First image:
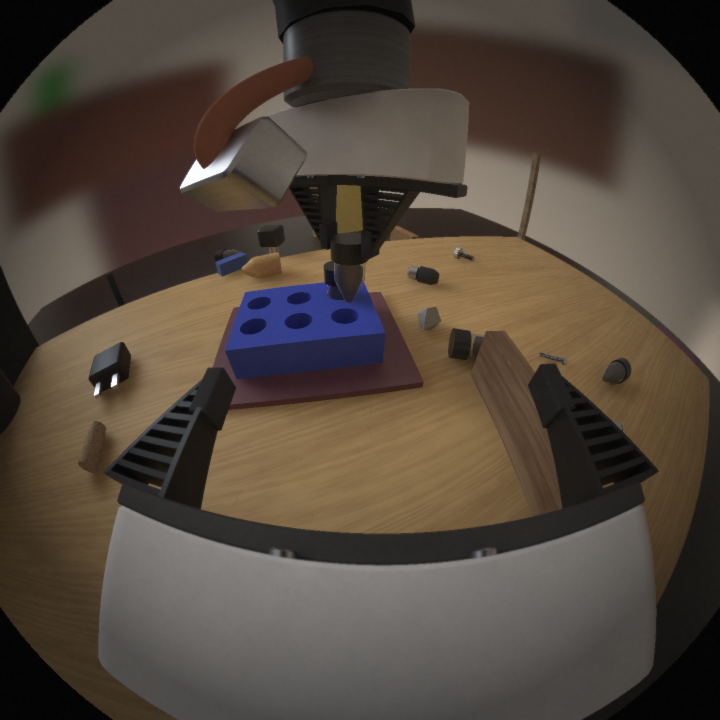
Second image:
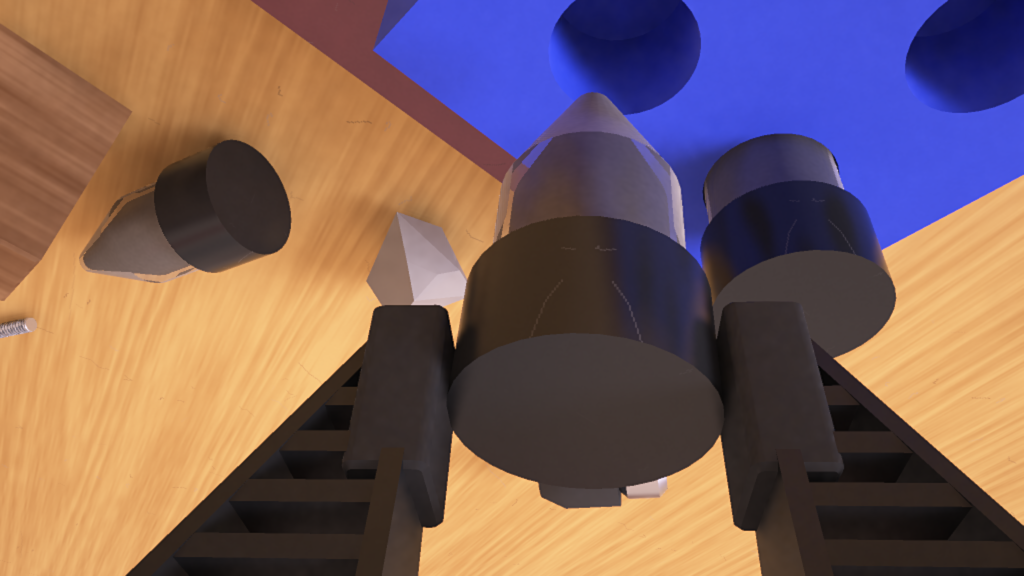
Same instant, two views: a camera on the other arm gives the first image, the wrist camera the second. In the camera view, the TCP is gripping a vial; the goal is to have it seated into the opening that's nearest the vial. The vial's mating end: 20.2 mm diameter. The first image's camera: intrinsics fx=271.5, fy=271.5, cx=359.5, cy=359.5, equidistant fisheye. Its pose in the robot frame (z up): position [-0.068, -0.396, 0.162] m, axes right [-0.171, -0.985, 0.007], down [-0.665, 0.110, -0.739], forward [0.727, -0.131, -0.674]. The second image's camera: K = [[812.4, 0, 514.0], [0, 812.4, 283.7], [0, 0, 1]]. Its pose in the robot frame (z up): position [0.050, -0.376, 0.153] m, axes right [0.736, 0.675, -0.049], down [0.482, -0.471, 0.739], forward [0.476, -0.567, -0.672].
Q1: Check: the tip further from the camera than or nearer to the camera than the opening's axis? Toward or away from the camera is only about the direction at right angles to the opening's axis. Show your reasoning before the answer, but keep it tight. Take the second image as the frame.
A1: The second image: tip at [592, 109], opening at [624, 52]
The first image: tip at [349, 301], opening at [344, 315]
Let g be the gap along the axis, d the offset away from the second image's camera, and s the offset to the right in the second image
s ≈ -4.5 mm
In the second image it looks 6.4 mm out along the axis: 0.53 g + 0.85 d + 0.03 s = 6.4
In the first image it looks 9.7 mm out along the axis: 0.84 g + 0.45 d + 0.3 s = 9.7
Solving: g = 13.6 mm, d = -0.8 mm
Answer: nearer
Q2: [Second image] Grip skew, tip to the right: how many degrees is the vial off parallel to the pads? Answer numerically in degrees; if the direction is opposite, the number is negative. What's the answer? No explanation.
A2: 2
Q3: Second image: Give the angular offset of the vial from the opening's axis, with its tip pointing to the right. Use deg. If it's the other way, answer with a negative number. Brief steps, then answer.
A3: Tip at [592, 109]
30 mm back along its center line: [587, 282]
If it were straight, that would be at [597, 284]
The difference has a component of 9.7 px to the left
At about 9.87 px/mm, that's 9.7 / 9.87 = 1.0 mm
Its back end leans asin(1.0 / 30) = 2° that way, so its tip points to the right
Answer: 2
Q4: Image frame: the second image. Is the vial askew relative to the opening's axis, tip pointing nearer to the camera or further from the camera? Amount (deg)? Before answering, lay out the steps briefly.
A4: If it were straight, the vial would be seen about 36° from end-on
It's seen about 35° from end-on
Its back end leans 36 - 35 = 1° nearer to the camera, so its tip points further from the camera
Answer: further, 1°
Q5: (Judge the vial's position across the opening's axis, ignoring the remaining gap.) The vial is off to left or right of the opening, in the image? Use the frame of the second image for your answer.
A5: Left
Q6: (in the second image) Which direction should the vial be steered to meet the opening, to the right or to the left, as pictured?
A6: It should be steered to the right.
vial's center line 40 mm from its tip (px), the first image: [350, 247]
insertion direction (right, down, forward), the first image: [-0.01, 0.74, 0.67]
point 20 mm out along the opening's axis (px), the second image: [630, 142]
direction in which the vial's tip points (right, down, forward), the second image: [0.08, -0.73, 0.67]
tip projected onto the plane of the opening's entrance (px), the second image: [591, 50]
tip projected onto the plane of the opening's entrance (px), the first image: [349, 317]
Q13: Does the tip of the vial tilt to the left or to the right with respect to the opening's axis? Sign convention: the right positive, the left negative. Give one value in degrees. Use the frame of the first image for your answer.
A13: -1
